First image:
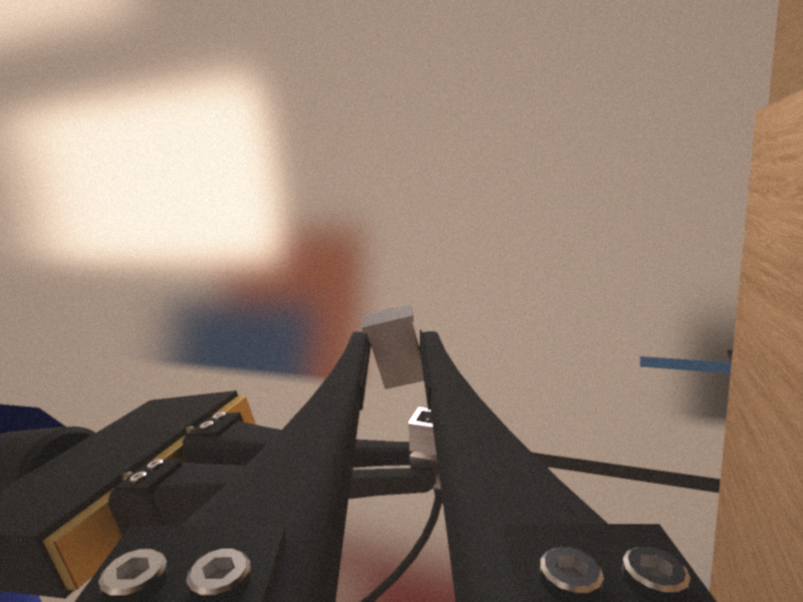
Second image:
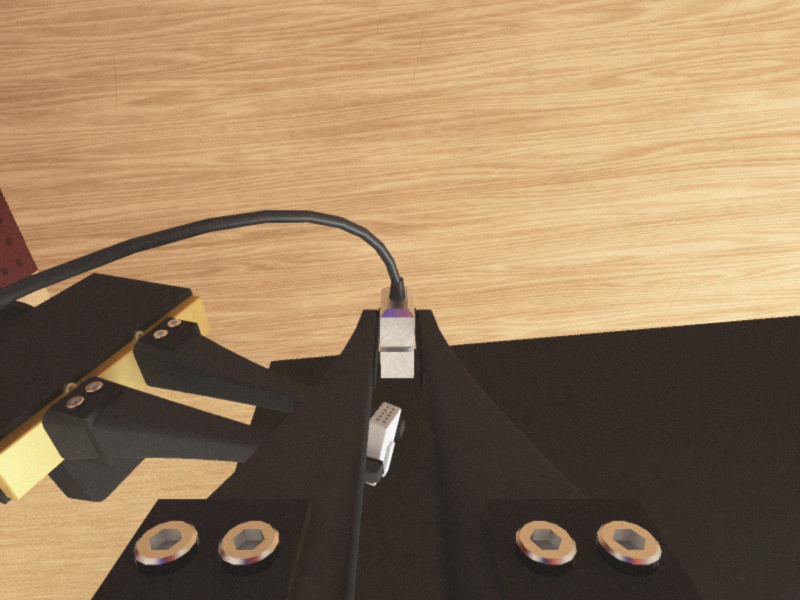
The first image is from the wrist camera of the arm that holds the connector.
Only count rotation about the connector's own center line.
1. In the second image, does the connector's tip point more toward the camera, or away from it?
toward
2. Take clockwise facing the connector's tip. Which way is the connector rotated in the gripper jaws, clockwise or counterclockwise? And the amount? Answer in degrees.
clockwise, 1.5°
